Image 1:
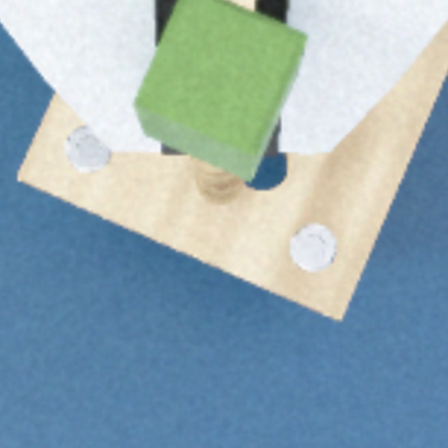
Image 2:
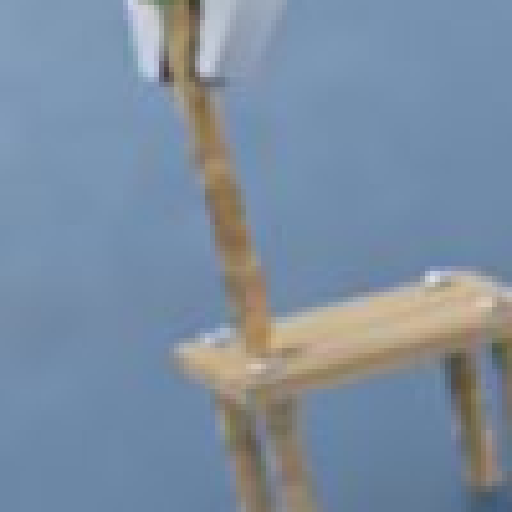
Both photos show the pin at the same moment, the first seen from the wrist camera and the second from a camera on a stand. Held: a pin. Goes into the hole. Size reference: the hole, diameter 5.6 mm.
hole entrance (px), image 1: [262, 163]
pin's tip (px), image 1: [220, 180]
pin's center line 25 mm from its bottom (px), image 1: [220, 151]
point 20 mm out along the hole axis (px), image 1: [277, 138]
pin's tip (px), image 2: [259, 350]
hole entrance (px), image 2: [290, 352]
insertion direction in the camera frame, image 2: [0.16, 0.92, 0.35]
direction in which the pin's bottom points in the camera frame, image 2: [0.19, 0.93, 0.33]
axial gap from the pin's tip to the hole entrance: 1 mm
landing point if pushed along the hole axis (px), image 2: [260, 354]
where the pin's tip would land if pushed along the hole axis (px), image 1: [219, 181]

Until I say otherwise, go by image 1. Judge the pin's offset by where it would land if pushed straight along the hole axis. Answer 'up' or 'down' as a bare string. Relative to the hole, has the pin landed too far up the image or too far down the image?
down

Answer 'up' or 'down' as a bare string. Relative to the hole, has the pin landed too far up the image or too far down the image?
down

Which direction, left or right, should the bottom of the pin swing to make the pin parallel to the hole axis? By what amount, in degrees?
left, 2.3°

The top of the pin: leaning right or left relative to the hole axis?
left

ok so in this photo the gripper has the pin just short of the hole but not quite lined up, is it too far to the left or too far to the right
too far to the left

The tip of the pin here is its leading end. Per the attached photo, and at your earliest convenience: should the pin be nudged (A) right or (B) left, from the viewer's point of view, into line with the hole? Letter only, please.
A
